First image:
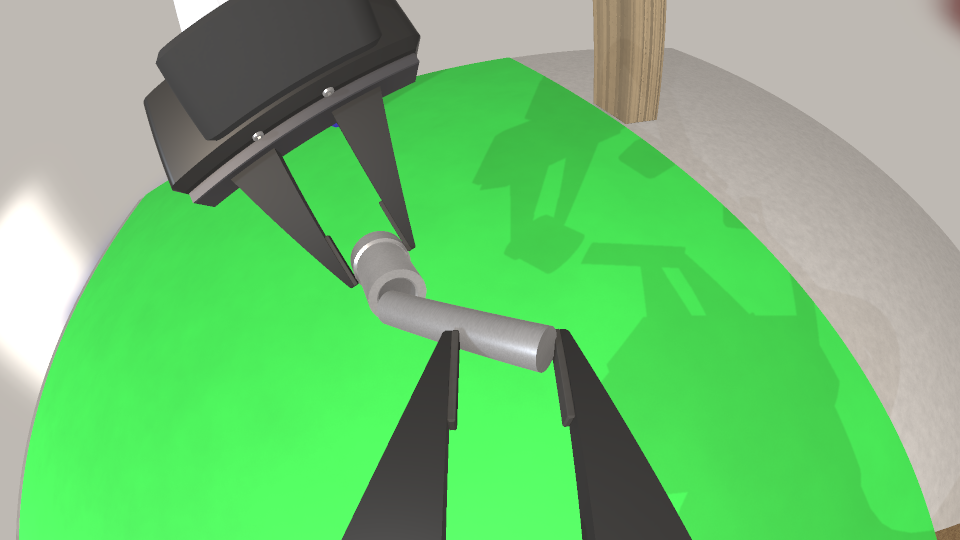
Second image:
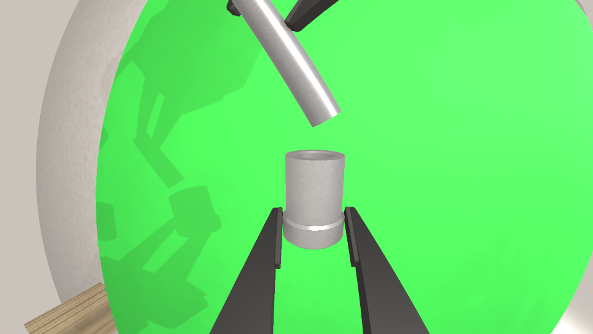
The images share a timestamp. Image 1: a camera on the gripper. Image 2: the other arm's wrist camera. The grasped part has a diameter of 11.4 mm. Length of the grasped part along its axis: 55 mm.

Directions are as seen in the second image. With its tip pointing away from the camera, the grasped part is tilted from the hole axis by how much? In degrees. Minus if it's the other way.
5
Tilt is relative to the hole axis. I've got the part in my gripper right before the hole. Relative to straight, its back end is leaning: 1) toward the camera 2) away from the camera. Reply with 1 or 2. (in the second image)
1
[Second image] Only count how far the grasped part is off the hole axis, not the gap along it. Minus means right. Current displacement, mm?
-3.9 mm
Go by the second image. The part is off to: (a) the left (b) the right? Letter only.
b
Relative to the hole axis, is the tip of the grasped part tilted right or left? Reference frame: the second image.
right
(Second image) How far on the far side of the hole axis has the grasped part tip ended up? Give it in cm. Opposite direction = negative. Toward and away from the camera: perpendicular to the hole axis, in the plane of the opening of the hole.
-0.72
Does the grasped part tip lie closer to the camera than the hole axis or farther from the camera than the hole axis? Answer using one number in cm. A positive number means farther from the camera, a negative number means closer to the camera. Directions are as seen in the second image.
-0.72
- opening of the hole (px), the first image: [397, 296]
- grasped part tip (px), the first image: [390, 307]
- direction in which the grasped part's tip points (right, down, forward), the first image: [-0.81, -0.11, 0.57]
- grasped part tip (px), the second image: [326, 118]
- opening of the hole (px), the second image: [315, 154]
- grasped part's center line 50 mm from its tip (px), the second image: [252, 3]
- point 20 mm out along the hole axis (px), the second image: [315, 101]
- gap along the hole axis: 1.36 cm
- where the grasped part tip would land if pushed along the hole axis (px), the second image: [325, 158]
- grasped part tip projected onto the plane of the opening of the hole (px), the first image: [381, 286]
